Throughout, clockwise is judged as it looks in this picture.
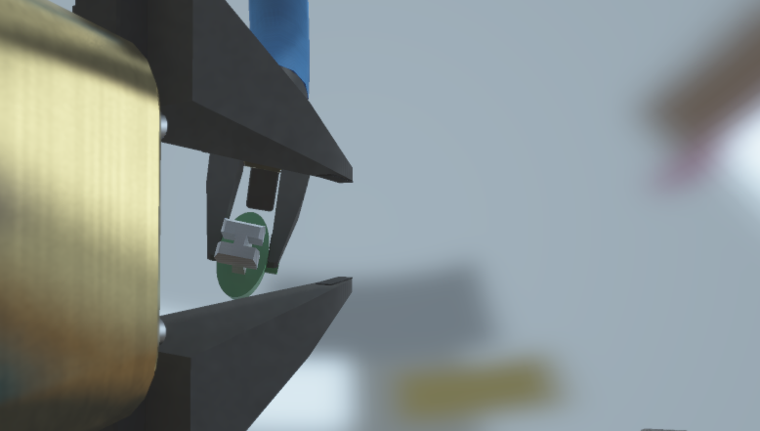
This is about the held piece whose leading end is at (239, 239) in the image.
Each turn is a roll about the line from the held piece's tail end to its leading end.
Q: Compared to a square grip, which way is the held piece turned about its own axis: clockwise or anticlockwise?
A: clockwise
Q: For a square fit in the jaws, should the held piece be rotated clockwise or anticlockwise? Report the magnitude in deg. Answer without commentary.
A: anticlockwise, 4°
